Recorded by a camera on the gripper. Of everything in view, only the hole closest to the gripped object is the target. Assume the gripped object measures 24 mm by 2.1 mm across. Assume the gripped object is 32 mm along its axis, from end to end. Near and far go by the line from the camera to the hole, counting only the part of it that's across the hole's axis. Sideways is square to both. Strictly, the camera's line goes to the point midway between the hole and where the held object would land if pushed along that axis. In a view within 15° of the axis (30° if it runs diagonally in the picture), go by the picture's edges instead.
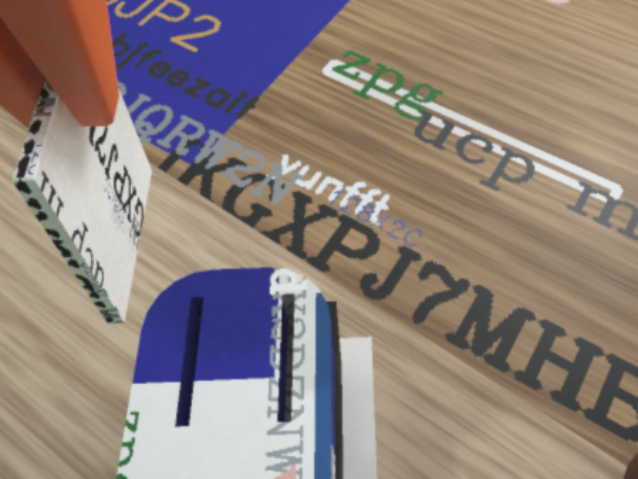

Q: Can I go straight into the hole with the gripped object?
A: Yes. It's lined up and straight, so push it straight in.

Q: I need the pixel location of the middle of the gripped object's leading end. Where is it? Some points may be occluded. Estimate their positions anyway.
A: (131, 242)

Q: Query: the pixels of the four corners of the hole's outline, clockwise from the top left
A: (190, 297), (203, 296), (189, 426), (174, 427)

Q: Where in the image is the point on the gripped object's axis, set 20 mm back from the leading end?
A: (87, 154)

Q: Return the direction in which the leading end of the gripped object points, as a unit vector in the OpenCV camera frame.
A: [-0.01, 0.62, 0.79]

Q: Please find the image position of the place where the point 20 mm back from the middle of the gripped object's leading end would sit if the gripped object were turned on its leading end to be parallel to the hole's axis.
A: (87, 154)

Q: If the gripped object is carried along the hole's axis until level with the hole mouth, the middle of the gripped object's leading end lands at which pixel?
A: (190, 357)

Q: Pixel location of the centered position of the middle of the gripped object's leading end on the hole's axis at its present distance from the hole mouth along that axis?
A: (131, 242)
